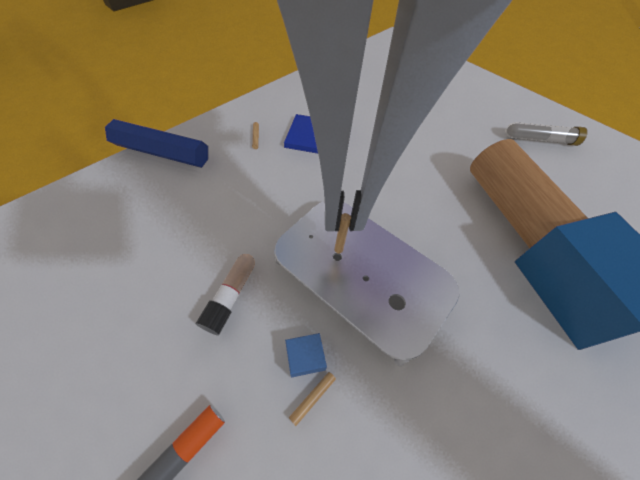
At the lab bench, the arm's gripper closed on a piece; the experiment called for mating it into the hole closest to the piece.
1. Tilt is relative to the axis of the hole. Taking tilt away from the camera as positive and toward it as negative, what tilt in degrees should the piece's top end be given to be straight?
-4°
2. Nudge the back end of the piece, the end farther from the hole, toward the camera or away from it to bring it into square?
Toward the camera
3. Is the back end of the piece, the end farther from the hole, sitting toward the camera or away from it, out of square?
Away from it
